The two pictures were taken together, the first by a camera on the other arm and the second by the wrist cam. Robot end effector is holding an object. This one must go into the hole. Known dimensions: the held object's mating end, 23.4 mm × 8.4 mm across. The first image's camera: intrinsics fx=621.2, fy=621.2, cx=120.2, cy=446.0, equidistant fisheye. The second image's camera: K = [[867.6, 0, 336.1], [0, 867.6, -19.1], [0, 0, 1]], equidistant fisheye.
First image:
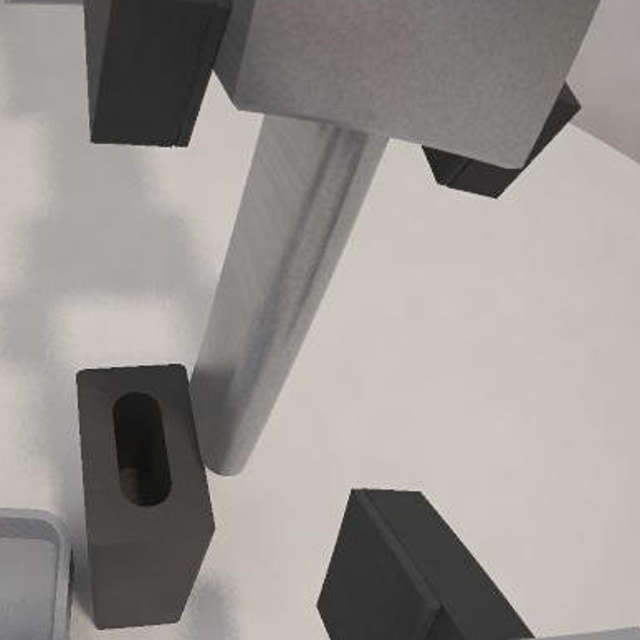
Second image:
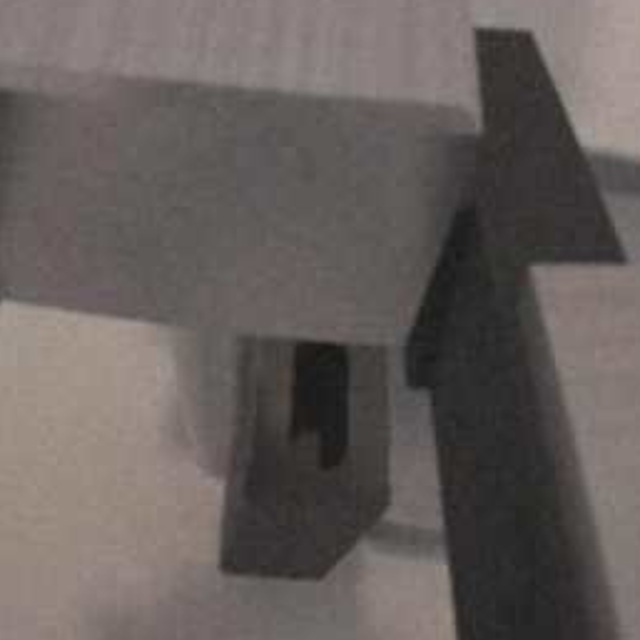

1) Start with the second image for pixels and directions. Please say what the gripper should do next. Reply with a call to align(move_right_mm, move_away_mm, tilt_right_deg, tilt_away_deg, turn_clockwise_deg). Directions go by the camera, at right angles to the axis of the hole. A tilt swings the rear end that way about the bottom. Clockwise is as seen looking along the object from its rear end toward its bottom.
align(13.0, 6.5, 4, 5, -1)

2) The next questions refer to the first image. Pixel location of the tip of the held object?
(217, 421)

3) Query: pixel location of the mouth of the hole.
(141, 446)

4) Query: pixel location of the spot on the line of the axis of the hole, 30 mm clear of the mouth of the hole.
(151, 332)

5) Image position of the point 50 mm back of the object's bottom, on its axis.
(301, 181)

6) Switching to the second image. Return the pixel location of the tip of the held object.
(226, 405)

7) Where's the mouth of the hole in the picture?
(320, 398)

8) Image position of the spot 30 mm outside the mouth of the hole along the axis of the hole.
(360, 308)

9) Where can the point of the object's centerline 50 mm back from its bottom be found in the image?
(216, 245)

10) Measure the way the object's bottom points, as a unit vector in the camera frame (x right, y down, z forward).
[-0.09, 0.73, 0.68]

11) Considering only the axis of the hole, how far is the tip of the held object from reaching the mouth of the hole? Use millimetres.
1 mm

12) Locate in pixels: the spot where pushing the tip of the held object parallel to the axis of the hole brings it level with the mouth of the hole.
(226, 408)

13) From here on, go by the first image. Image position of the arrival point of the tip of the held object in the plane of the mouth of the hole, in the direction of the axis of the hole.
(216, 425)

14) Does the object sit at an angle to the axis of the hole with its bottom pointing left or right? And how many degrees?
Left, 4°
